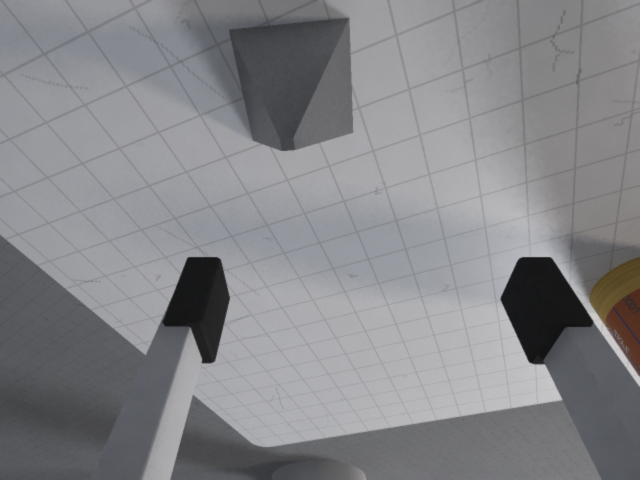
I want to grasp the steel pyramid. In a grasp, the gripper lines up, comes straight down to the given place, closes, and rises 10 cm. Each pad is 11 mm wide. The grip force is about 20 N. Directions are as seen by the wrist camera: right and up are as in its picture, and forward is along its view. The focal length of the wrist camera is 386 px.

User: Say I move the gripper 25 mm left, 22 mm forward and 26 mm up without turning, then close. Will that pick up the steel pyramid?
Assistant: No
